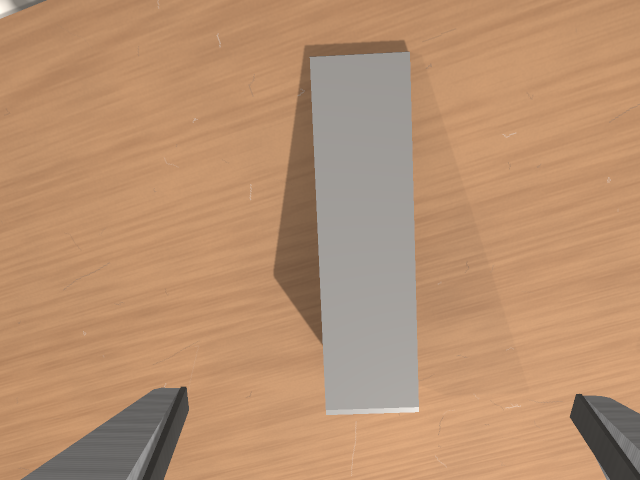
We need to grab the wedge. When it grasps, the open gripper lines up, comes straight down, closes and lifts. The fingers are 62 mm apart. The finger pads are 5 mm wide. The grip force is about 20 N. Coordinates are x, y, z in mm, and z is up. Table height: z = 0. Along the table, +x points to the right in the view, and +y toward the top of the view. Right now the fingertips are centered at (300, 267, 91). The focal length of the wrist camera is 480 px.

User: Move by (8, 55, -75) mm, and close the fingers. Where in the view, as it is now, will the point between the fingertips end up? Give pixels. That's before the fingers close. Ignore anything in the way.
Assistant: (389, 34)

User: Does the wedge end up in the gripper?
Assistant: No.

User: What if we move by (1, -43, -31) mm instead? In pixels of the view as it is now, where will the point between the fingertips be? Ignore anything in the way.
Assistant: (363, 451)
